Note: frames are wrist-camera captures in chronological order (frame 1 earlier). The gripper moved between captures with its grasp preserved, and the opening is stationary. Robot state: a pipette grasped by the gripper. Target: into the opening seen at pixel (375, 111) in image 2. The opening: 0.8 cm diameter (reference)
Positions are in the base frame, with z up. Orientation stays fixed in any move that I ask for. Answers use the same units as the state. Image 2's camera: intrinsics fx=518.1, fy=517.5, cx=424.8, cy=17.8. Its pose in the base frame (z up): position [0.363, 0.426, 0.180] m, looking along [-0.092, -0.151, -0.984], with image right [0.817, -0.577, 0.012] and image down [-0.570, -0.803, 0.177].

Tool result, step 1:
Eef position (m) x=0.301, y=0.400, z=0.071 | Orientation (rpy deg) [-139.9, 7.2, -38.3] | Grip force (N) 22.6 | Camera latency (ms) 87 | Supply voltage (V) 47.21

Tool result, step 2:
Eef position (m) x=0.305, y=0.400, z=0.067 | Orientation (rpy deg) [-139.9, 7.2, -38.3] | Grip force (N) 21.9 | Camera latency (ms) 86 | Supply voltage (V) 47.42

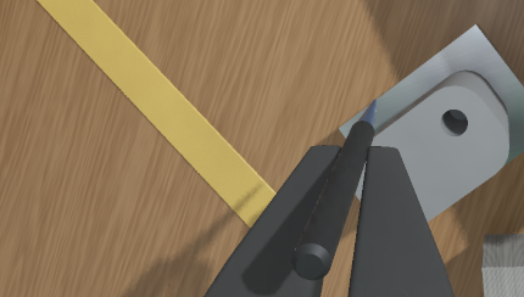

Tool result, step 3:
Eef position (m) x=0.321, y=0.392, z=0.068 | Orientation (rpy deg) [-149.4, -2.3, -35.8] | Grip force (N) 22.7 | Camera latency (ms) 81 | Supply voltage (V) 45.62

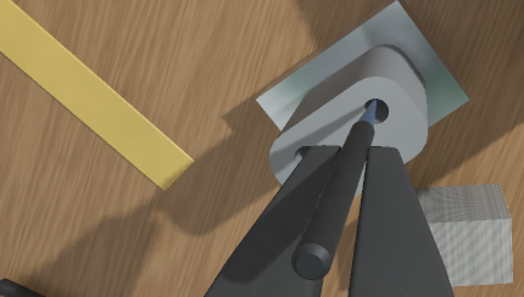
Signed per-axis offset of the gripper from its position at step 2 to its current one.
x=0.016, y=-0.008, z=0.001
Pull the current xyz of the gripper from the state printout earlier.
x=0.321, y=0.392, z=0.068
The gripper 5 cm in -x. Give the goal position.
x=0.271, y=0.392, z=0.068
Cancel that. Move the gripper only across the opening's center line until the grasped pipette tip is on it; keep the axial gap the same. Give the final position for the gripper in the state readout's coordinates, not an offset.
x=0.319, y=0.389, z=0.068
